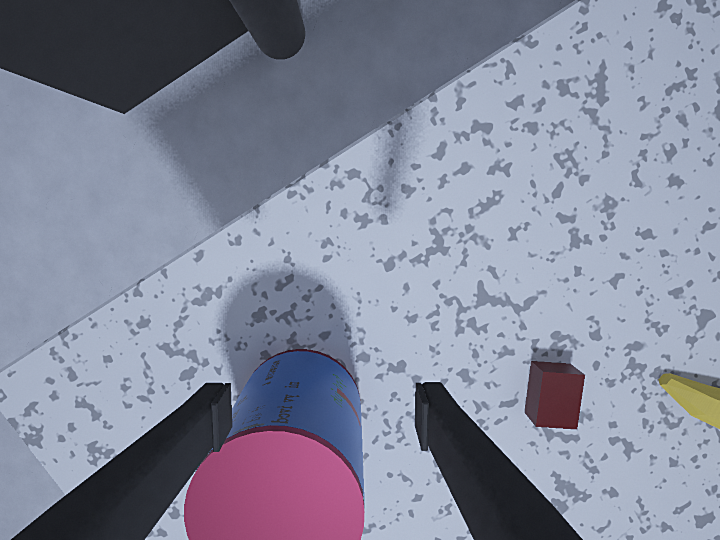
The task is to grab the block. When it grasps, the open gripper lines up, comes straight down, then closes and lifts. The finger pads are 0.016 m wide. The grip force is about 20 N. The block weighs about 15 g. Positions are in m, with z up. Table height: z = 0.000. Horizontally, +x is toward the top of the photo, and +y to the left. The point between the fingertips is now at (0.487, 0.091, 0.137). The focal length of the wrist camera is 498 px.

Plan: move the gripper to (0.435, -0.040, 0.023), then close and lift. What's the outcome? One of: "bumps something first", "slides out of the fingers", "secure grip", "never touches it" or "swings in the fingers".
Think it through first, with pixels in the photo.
Open fingertips: (507, 407) and (613, 407)
Their height above the table: 0.023 m
Way in: clear.
Between the pads: nothing. They close 0.003 m short of it.
Answer: never touches it
